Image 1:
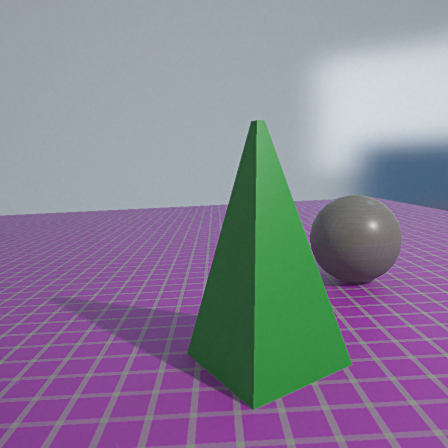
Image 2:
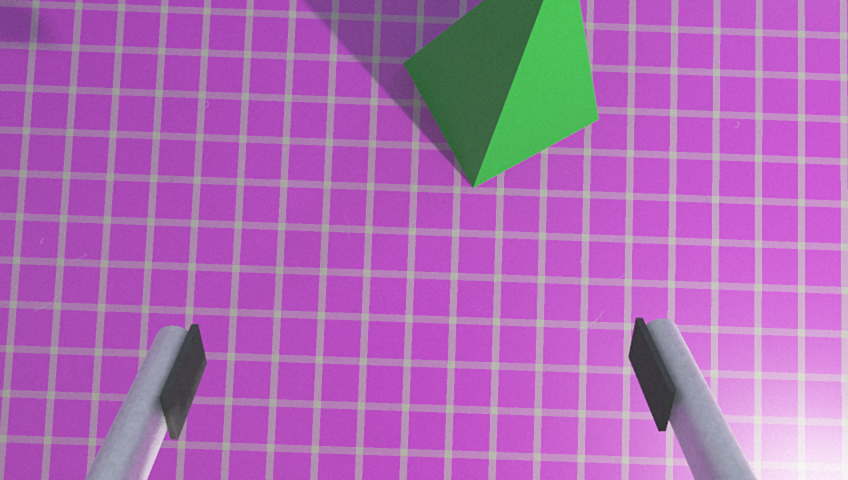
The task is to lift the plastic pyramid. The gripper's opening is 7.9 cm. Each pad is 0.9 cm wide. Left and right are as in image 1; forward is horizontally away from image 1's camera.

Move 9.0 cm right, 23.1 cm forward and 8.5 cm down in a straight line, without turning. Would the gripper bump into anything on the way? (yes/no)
yes
